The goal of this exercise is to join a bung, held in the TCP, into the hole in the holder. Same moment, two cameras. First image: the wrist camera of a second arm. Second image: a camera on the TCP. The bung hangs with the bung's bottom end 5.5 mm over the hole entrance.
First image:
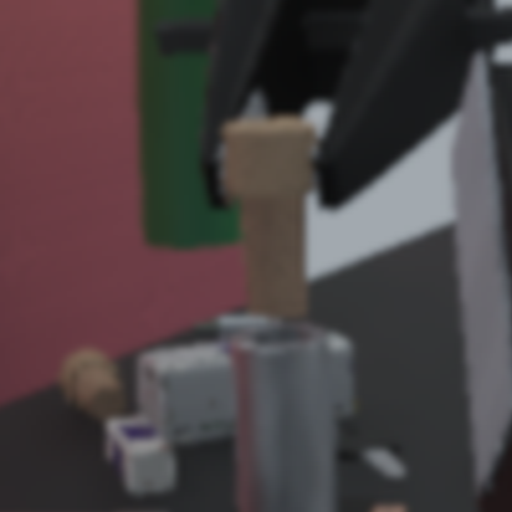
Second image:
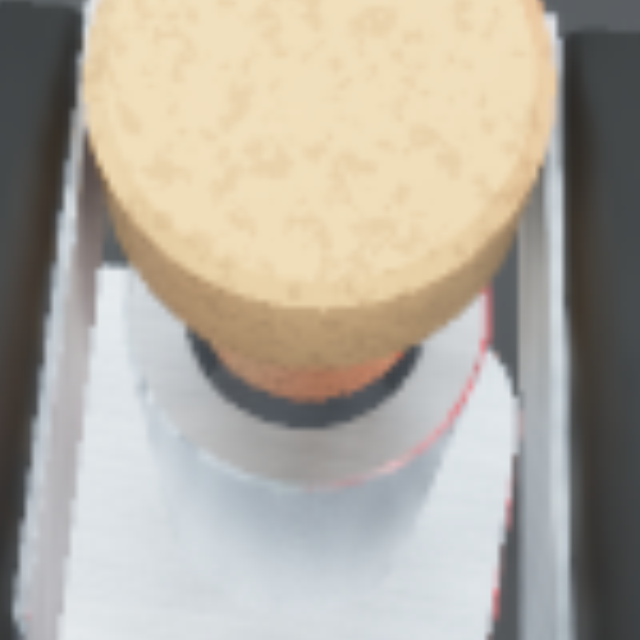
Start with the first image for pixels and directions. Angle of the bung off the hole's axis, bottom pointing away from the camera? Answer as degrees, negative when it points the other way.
0
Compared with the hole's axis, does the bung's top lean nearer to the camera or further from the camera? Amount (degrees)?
0 degrees
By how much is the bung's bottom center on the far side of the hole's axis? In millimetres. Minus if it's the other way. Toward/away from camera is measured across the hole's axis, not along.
0.0
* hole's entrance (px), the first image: (279, 335)
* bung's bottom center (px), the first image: (278, 312)
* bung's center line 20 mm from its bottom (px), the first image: (274, 225)
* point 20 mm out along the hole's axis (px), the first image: (275, 249)
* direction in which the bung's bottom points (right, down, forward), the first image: [0.05, 1.00, 0.08]
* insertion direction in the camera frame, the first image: [0.06, 1.00, 0.08]
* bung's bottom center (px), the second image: (309, 286)
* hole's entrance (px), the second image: (306, 306)
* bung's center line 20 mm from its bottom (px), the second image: (313, 203)
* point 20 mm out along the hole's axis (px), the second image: (313, 228)
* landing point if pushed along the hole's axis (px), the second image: (307, 306)
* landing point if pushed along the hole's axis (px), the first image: (279, 335)
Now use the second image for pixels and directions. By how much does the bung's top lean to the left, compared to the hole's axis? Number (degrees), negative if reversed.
0
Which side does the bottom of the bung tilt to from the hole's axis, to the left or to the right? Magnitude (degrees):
0 degrees
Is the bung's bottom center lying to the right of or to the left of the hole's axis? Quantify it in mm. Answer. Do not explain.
right, 0.1 mm
